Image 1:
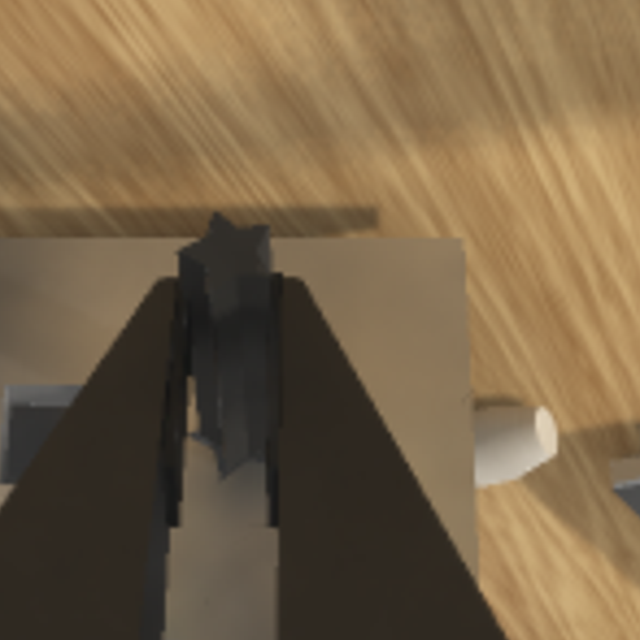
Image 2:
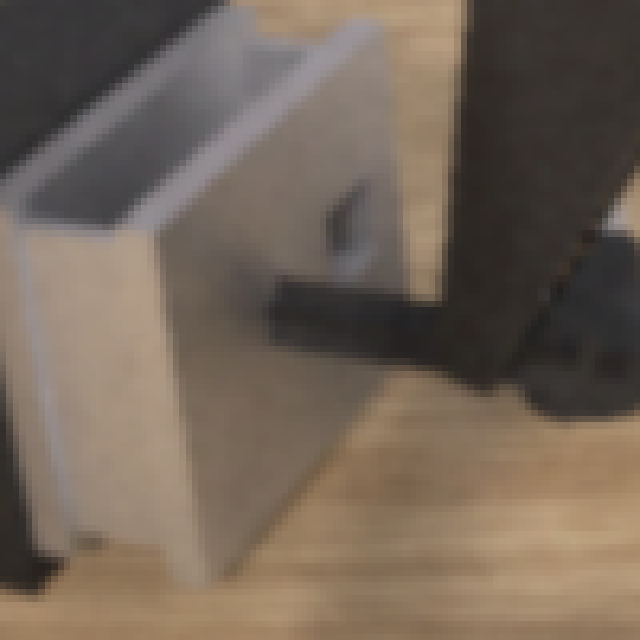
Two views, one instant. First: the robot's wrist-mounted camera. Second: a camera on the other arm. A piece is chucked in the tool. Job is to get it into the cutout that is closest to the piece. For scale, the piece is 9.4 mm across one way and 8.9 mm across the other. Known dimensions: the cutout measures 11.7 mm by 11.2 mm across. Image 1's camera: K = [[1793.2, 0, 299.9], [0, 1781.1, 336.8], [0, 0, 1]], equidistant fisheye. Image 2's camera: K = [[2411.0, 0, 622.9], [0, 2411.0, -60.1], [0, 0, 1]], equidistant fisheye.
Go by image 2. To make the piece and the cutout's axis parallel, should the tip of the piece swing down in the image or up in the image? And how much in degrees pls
0.0°
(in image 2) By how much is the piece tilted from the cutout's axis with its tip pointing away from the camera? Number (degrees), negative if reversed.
0.0
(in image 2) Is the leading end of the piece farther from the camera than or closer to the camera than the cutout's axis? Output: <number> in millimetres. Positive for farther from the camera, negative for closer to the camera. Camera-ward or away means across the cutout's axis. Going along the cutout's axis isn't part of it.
0
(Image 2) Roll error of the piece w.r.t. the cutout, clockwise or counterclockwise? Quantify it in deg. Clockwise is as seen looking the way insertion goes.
0.0°
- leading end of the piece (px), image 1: x=241, y=435
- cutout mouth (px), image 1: x=238, y=435
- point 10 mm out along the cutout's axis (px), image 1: x=235, y=399
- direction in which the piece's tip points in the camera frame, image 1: [0.00, 0.46, 0.89]
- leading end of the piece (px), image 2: x=280, y=312
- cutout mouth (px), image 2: x=280, y=310
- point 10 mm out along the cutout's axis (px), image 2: x=348, y=321
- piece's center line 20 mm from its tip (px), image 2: x=417, y=334
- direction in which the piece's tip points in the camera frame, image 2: [-0.94, -0.08, 0.33]
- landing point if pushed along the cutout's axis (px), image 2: x=279, y=311
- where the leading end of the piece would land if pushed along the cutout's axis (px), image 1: x=241, y=435
